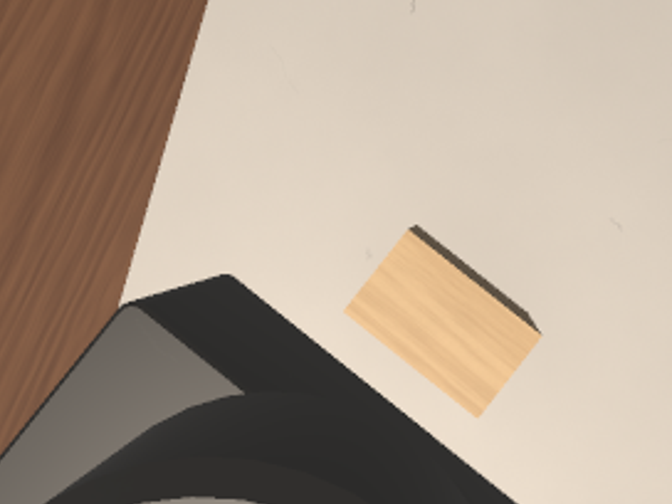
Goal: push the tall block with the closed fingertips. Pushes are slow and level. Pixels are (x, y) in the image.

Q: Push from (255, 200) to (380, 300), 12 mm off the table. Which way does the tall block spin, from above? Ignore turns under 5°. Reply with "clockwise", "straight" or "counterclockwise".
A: counterclockwise
